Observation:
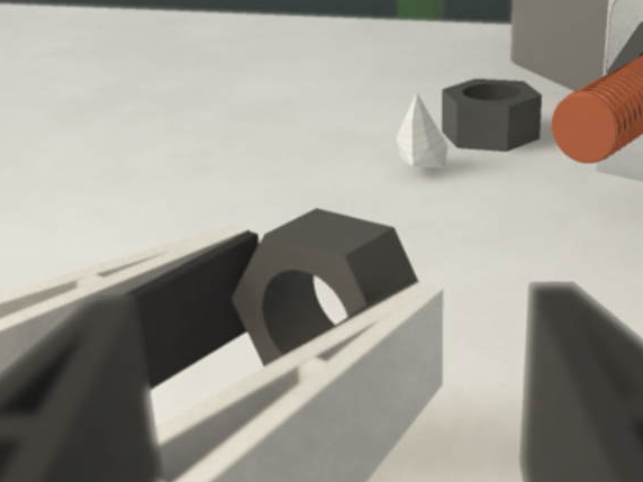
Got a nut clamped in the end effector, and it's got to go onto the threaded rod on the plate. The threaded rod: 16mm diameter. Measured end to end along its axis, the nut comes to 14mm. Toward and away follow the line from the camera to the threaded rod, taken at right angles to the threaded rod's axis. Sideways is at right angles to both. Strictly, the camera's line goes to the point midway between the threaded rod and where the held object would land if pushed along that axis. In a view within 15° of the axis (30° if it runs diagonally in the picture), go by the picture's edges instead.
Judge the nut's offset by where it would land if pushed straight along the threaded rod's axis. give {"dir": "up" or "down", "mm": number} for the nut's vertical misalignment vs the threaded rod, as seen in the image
{"dir": "down", "mm": 4}
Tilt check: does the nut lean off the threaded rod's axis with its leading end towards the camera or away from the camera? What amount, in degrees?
Away, 4 deg
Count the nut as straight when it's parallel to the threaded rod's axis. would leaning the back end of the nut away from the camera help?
yes
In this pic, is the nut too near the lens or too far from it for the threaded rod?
Too far
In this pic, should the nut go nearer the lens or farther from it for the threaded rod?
Nearer
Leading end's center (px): (356, 290)
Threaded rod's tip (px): (583, 129)
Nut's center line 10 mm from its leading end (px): (319, 313)
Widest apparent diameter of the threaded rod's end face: 69 px
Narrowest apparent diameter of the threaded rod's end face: 60 px
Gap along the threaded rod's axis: 0.079 m
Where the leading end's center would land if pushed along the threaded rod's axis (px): (583, 149)
